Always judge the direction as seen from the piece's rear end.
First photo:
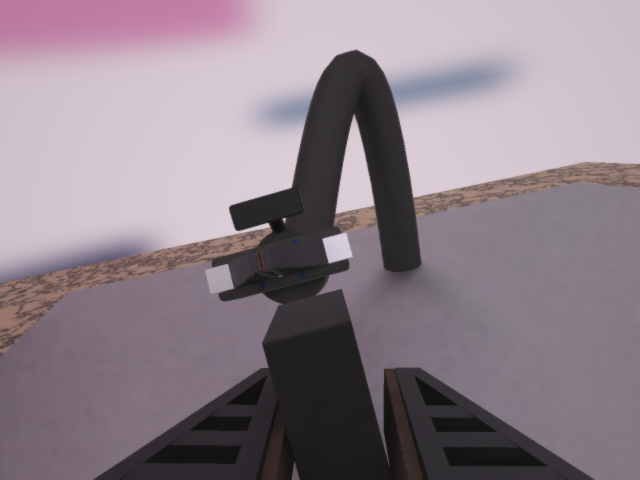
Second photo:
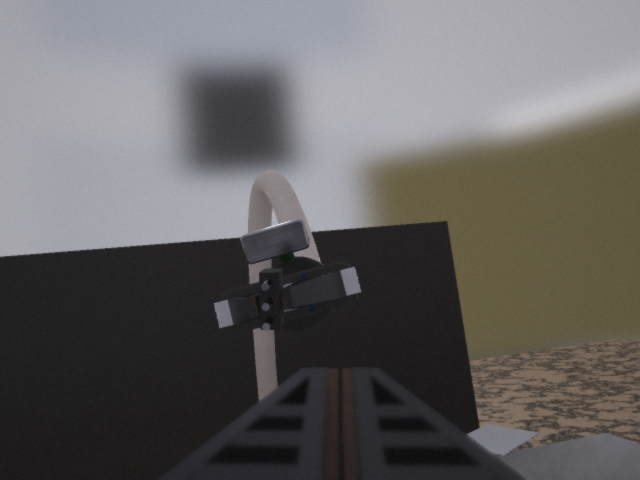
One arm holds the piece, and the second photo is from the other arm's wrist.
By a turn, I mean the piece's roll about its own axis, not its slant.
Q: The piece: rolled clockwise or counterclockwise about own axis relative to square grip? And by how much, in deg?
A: Counterclockwise, 13.8°
